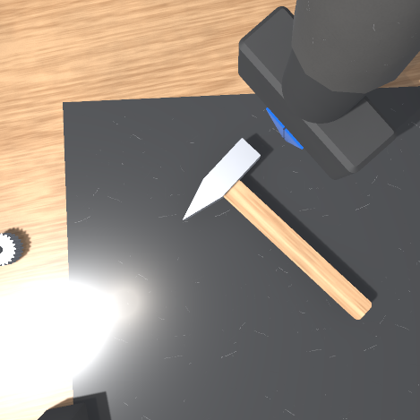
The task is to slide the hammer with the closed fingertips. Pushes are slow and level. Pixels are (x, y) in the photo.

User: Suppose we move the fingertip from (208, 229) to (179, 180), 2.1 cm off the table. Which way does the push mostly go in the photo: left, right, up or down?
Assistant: up

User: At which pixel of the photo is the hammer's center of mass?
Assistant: (232, 185)

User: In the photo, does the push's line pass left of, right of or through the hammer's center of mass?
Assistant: Left of it

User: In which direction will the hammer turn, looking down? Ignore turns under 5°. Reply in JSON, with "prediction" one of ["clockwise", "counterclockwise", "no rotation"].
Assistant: {"prediction": "clockwise"}
